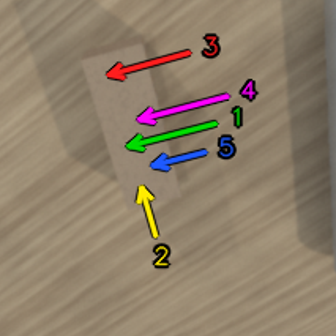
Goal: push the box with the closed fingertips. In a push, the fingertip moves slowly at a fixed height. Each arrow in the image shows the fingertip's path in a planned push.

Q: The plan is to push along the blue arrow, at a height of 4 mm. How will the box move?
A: It slides, and turns clockwise by about 25° (seen from above).
